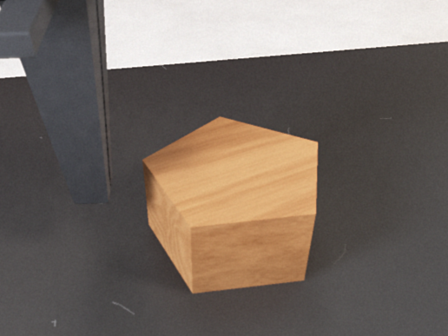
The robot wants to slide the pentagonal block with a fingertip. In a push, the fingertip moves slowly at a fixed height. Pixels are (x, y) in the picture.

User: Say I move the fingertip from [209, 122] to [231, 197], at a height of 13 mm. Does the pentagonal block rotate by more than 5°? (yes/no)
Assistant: no
